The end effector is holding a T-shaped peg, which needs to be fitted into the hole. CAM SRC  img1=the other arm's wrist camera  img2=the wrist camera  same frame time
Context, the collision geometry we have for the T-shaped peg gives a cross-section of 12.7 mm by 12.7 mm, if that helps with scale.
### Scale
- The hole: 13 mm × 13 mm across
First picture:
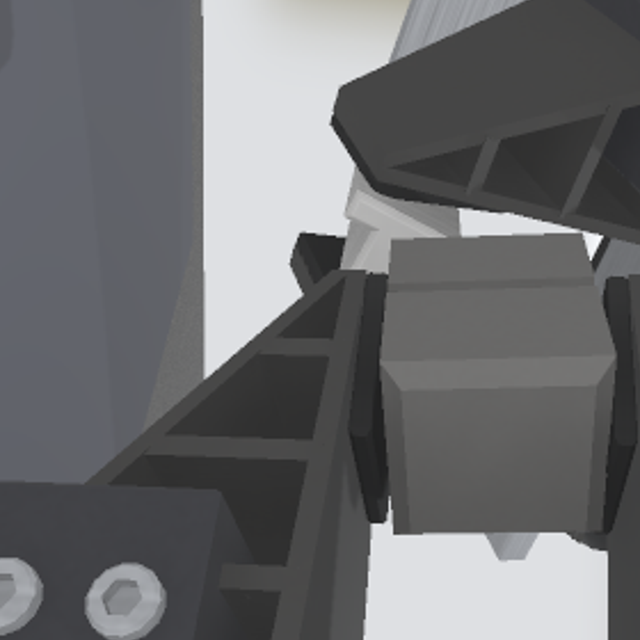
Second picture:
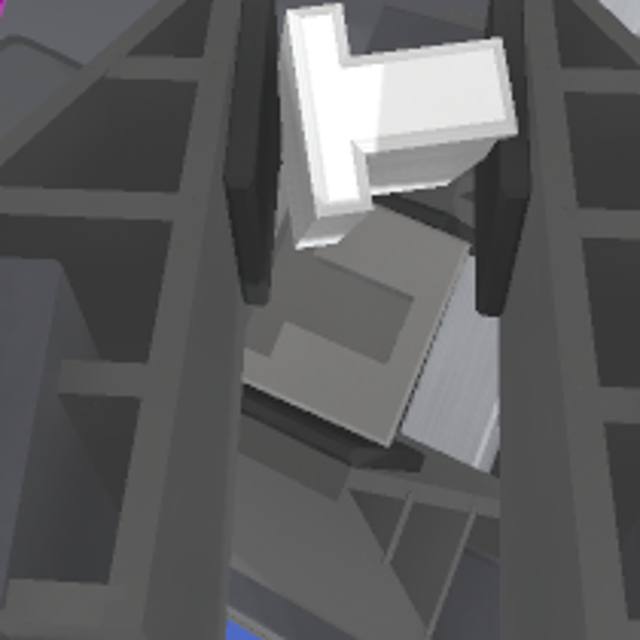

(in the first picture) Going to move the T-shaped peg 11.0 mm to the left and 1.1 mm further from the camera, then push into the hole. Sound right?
Not yet. That move goes the wrong way. Swing the T-shaped peg's back end 6° nearer to the camera, pivoting on its tip. Turn it 31° clockwise, as seen from its back end. Shift the T-shaped peg 11.0 mm to the right and 1.1 mm further from the camera. Then guide it straight in.
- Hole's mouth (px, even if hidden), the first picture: (486, 316)
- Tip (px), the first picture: (382, 269)
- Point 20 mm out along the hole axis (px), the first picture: (480, 231)
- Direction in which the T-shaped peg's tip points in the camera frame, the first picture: [-0.02, 0.48, -0.88]
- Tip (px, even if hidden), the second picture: (361, 160)
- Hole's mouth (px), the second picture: (329, 300)
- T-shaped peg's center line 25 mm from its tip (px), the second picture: (400, 105)
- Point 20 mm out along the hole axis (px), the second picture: (321, 284)
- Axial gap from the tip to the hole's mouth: 8.0 mm
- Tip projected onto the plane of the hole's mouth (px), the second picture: (361, 175)
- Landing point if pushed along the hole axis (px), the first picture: (378, 305)
